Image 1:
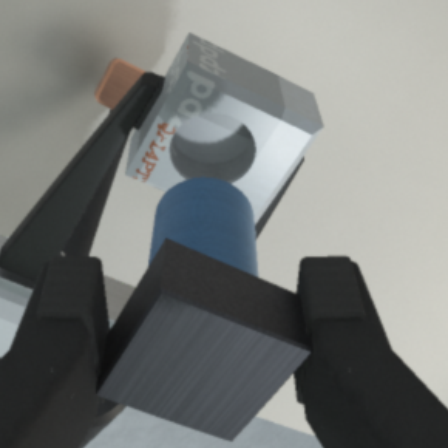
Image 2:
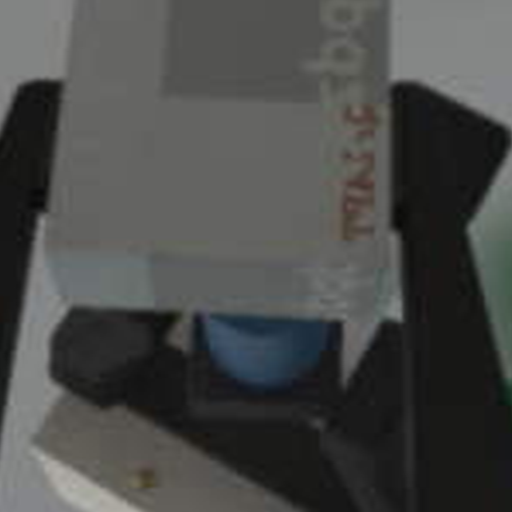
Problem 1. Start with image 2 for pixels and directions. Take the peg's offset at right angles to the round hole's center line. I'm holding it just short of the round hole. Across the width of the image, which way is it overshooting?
To the right.
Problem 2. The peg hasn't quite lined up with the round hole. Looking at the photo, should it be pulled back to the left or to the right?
It should be pulled back to the left.
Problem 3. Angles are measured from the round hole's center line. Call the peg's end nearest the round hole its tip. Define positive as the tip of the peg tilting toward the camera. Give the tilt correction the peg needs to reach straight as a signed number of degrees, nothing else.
-3
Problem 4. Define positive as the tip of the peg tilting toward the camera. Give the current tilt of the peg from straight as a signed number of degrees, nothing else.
3
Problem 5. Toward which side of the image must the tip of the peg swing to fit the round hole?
Right
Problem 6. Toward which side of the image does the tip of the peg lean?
Left
